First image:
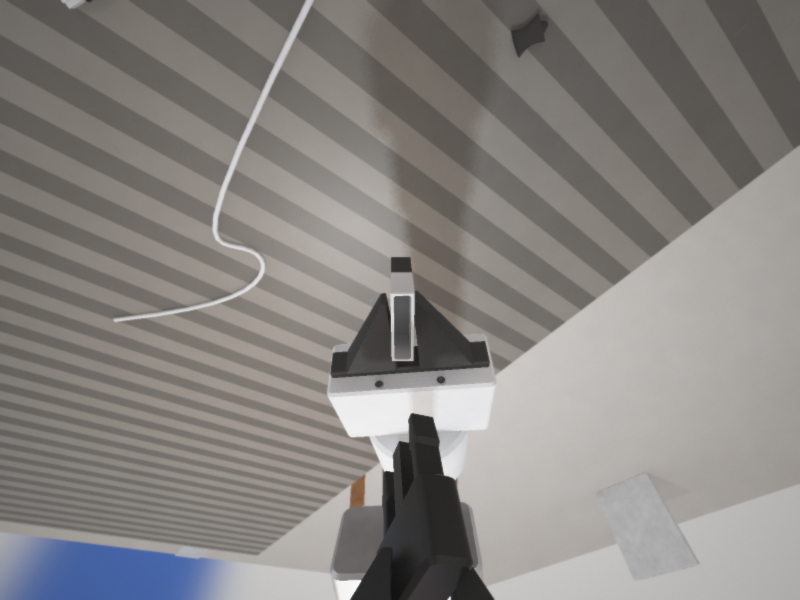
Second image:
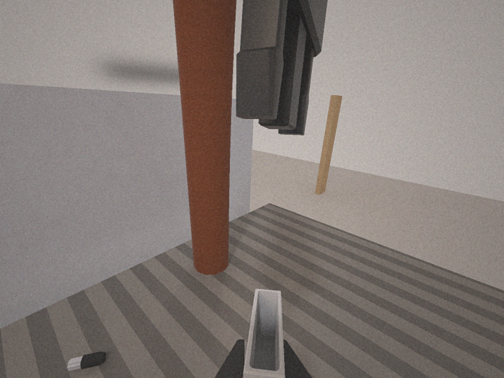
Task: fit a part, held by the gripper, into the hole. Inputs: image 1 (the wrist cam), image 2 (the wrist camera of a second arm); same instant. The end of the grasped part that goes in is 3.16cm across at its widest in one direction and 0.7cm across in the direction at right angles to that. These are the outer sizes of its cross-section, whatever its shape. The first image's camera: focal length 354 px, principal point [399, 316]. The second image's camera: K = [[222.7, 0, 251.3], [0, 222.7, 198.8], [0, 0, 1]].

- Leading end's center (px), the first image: [406, 448]
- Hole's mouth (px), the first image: [402, 329]
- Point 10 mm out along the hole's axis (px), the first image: [403, 342]
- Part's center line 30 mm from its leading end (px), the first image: [416, 555]
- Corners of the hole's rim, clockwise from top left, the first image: [393, 295], [411, 295], [410, 359], [394, 359]
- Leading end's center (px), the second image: [277, 127]
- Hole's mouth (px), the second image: [266, 321]
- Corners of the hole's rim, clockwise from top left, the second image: [258, 290], [277, 292], [279, 371], [248, 367]
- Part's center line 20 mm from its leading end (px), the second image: [286, 29]
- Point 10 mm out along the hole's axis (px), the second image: [268, 292]
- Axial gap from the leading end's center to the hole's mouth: 56.8 mm
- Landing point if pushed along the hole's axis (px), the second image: [265, 340]
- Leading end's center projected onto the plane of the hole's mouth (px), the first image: [402, 343]
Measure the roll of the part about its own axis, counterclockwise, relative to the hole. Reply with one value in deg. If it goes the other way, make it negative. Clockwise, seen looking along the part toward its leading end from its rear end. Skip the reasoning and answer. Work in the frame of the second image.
-18.3
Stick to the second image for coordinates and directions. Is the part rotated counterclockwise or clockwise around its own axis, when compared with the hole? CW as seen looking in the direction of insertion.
Clockwise
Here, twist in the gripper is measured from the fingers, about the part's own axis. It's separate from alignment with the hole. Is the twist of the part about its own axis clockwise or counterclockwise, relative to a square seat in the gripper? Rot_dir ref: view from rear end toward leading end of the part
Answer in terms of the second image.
Clockwise
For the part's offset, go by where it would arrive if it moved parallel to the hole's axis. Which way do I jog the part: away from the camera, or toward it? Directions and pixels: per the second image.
away
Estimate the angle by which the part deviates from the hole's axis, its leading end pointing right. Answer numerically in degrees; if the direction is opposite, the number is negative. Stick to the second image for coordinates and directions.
-2.5
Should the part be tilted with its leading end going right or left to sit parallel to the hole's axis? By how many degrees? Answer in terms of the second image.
Right, 2.5°
